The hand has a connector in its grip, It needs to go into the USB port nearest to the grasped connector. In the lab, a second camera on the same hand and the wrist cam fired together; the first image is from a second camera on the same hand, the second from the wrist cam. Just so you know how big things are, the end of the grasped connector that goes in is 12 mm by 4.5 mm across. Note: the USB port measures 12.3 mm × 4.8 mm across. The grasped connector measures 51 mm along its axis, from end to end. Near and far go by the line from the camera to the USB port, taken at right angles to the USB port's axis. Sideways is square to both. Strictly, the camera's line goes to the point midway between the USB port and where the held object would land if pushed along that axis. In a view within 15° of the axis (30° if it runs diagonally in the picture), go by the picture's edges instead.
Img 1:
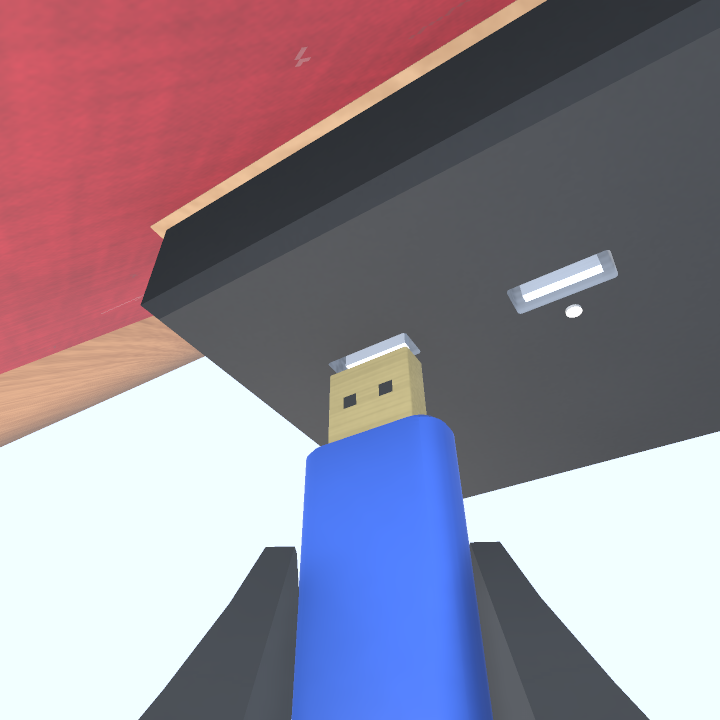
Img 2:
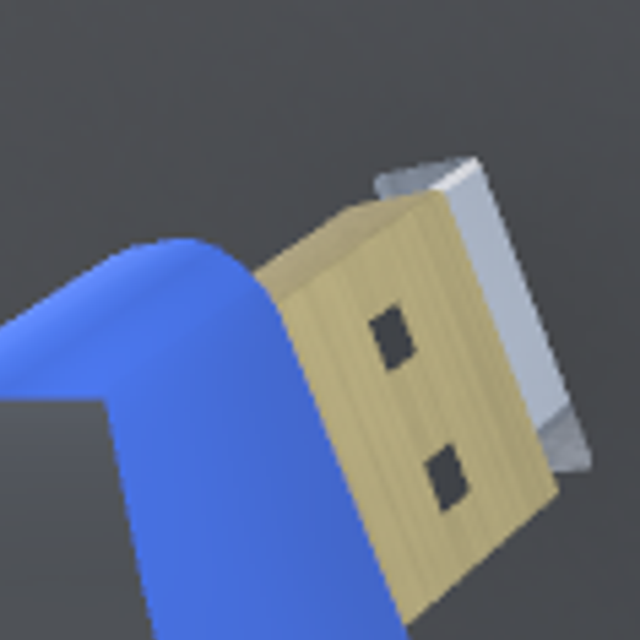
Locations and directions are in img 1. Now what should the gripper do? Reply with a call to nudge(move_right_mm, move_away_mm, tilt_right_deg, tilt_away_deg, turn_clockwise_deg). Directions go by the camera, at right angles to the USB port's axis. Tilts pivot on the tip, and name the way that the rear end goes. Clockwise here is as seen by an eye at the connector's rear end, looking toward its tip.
nudge(-0.1, 0.1, 0, 0, 0)

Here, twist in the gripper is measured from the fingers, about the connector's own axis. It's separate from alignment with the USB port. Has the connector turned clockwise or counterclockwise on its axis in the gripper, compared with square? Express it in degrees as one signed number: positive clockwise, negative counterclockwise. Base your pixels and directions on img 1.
-29

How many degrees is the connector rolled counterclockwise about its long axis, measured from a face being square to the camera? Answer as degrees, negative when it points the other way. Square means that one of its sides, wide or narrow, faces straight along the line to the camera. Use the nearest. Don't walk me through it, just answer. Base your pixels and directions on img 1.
29
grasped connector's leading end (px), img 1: [375, 369]
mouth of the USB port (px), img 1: [373, 358]
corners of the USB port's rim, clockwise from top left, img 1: [327, 363], [405, 332], [421, 352], [345, 381]
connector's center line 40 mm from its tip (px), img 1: [387, 712]
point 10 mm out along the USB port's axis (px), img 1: [375, 418]
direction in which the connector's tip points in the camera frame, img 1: [-0.01, -0.77, 0.64]
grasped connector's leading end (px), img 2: [455, 348]
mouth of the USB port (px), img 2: [482, 321]
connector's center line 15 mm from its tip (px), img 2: [213, 535]
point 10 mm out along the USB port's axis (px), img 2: [331, 438]
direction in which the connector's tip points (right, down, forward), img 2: [0.62, -0.39, 0.68]
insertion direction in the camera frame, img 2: [0.62, -0.39, 0.69]
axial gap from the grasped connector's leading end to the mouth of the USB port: 2.1 mm
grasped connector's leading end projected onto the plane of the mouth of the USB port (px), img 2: [485, 325]
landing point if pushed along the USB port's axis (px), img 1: [374, 357]
